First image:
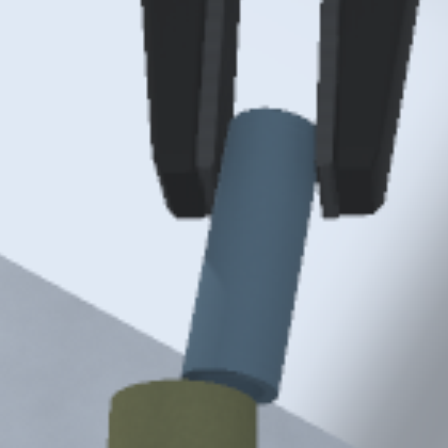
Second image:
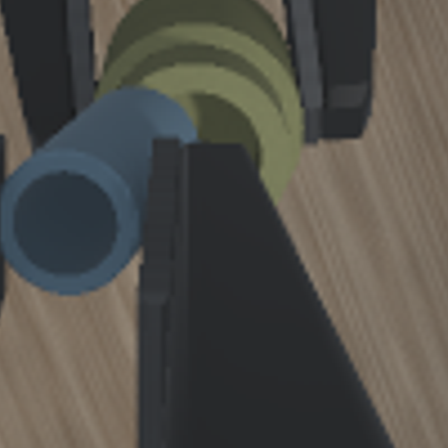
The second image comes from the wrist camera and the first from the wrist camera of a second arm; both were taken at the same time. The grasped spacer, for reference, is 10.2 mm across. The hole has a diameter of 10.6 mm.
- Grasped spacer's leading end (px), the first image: (229, 387)
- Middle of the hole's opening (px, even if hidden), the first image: (184, 406)
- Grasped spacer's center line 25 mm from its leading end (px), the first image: (270, 167)
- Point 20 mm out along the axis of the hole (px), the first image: (192, 229)
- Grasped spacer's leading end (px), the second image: (136, 149)
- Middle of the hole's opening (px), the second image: (195, 157)
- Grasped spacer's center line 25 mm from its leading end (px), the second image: (77, 211)
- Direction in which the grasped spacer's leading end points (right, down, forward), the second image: [0.22, -0.12, 0.97]
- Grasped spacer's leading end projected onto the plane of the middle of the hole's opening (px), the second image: (137, 145)
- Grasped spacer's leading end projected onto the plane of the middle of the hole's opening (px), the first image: (228, 403)

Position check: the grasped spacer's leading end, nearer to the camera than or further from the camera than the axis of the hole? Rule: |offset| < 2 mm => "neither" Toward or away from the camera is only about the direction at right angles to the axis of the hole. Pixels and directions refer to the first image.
neither

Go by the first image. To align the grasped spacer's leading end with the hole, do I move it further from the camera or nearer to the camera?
Further

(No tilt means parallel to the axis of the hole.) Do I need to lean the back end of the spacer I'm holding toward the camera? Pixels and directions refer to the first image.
No.

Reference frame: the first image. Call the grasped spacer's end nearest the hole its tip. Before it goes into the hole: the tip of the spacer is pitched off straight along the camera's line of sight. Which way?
Away from the lens

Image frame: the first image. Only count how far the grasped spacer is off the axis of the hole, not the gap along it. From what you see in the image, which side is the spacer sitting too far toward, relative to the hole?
The right

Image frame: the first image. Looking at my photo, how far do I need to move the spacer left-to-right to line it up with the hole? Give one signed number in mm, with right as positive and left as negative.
-4.5 mm

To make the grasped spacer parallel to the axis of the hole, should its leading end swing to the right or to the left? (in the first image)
Right

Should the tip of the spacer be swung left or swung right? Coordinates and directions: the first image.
It should be swung right.
